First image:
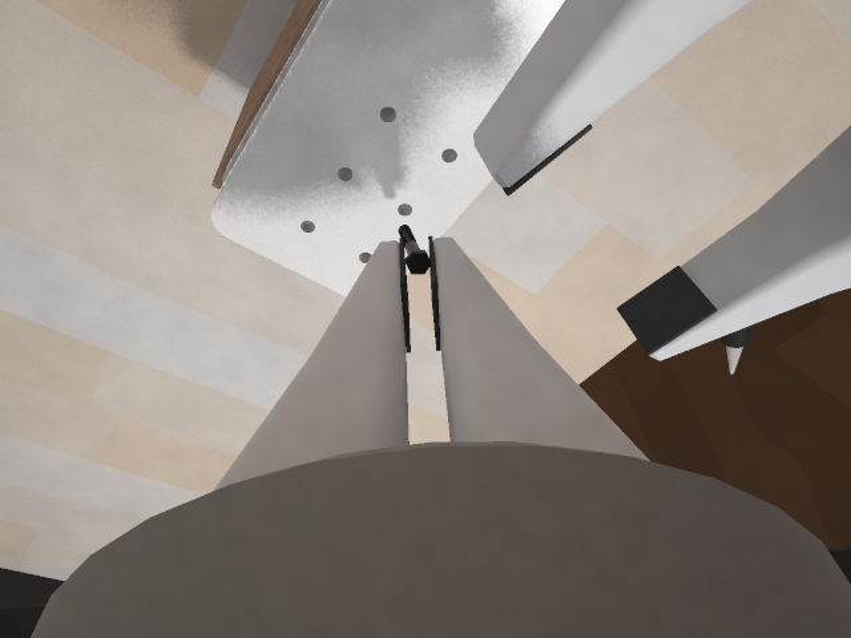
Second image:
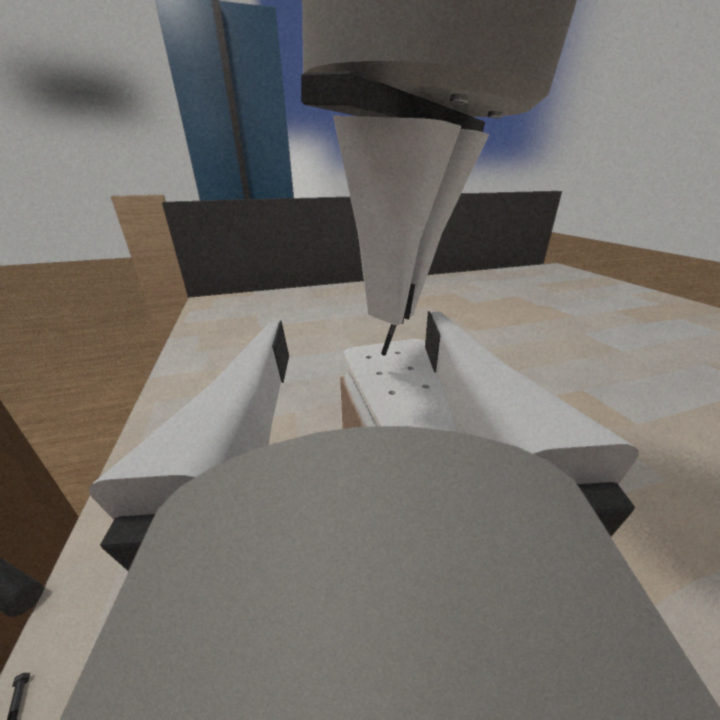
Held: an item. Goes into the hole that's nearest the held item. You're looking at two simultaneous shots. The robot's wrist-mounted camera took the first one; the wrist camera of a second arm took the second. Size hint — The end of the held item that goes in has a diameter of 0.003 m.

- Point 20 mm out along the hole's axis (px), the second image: (380, 338)

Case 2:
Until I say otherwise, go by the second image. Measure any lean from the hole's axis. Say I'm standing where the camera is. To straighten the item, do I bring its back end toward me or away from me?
Away

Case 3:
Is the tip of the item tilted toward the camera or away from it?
away
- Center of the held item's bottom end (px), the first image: (404, 230)
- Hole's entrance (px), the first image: (404, 209)
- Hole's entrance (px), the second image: (379, 373)
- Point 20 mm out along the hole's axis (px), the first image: (407, 257)
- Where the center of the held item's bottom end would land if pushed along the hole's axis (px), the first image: (403, 203)
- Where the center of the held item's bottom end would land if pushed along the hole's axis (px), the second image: (382, 374)

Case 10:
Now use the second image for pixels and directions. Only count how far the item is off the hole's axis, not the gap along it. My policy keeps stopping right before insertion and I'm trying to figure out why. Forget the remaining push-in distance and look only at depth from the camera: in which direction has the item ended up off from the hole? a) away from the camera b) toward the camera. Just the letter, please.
b

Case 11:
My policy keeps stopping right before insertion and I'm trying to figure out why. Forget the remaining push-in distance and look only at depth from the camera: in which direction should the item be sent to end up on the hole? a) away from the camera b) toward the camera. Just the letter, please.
a
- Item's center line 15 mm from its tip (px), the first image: (412, 248)
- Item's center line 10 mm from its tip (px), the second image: (388, 339)

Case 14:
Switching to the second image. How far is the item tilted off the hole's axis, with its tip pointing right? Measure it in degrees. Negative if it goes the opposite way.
-13.0
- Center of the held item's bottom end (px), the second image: (383, 353)
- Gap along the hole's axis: 12 mm

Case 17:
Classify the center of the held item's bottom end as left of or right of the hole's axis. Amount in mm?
Right, 2 mm

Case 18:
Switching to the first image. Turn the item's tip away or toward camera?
toward
